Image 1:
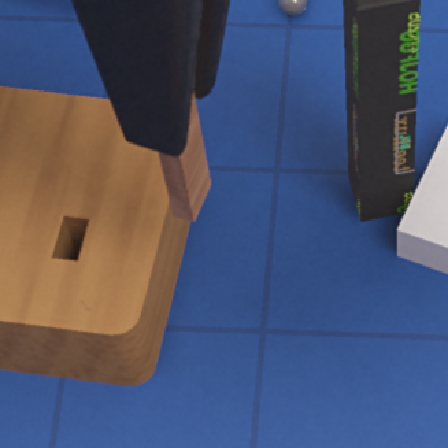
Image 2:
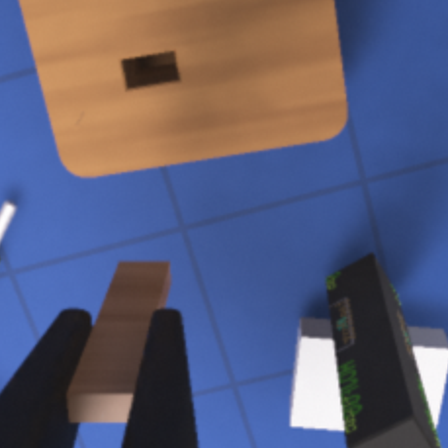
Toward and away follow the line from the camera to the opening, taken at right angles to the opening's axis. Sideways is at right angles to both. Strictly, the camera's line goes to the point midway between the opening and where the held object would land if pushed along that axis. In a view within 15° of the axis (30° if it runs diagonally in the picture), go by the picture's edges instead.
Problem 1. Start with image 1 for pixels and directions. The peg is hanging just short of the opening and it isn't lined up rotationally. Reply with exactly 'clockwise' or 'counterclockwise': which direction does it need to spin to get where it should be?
counterclockwise
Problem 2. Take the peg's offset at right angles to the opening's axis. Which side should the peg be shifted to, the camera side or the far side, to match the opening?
The far side, 20.9 mm.
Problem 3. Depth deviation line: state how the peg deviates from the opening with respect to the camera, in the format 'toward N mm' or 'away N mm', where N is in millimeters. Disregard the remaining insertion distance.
toward 20.9 mm
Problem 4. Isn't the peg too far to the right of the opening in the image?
Yes
